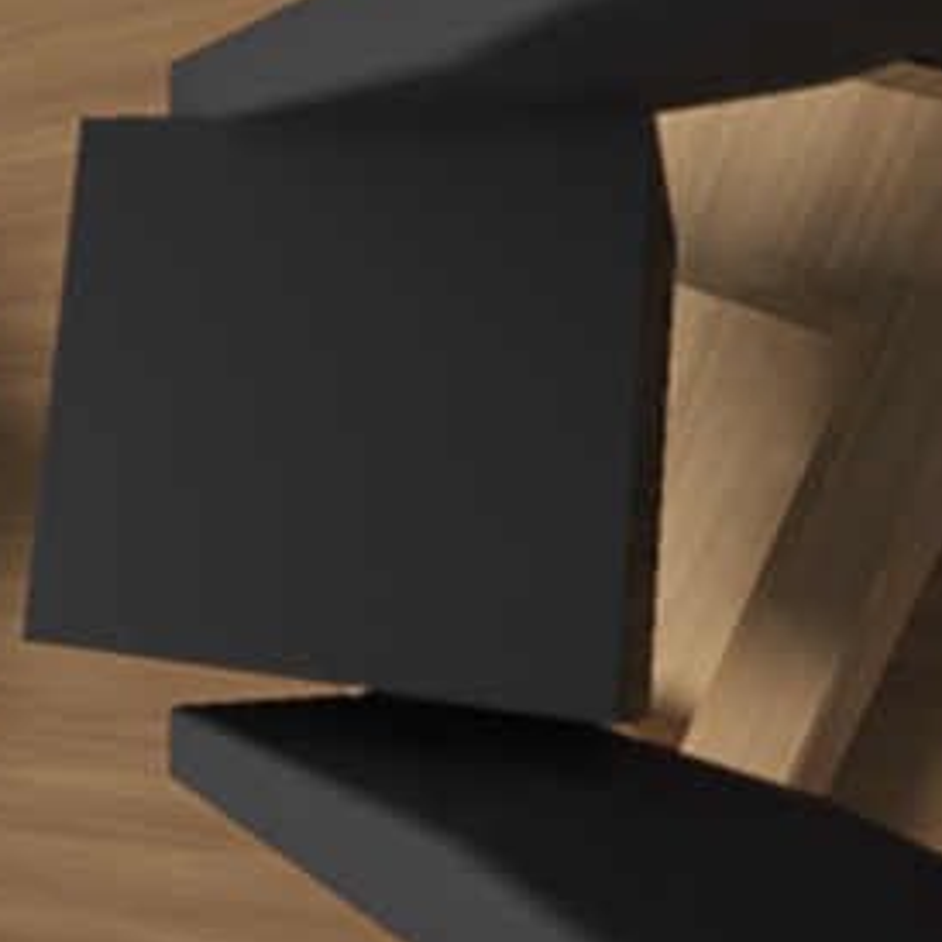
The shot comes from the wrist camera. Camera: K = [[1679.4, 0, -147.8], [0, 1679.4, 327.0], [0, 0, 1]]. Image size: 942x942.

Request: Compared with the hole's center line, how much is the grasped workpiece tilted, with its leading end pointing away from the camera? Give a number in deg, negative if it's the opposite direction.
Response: 19

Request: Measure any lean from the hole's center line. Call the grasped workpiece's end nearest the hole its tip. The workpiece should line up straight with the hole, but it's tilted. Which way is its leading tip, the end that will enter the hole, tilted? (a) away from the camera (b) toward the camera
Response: a

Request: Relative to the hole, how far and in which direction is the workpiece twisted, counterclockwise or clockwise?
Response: It's twisted 20° counterclockwise.

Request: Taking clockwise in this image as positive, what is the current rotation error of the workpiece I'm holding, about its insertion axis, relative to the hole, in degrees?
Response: -20°

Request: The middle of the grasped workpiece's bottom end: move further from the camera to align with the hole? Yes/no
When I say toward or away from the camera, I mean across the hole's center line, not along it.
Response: No

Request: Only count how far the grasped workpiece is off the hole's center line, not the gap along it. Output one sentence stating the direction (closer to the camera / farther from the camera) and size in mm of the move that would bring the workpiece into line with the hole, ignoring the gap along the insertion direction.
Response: Move it 1.0 mm closer to the camera.

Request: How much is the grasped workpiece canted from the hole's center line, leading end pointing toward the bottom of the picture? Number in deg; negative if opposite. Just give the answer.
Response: 7

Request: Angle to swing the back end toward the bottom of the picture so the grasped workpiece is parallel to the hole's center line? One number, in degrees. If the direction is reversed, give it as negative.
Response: 7

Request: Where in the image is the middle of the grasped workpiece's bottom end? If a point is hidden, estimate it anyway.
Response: (417,457)

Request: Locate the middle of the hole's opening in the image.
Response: (545,464)

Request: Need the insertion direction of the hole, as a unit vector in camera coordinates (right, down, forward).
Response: [0.72, 0.06, 0.69]

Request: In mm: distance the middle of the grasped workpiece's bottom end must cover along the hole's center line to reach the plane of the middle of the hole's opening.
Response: 17.3 mm

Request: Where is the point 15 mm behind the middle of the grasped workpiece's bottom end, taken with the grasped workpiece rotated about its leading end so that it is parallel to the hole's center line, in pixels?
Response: (295,457)

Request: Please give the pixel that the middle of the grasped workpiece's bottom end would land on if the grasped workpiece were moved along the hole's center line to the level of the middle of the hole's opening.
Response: (532,458)
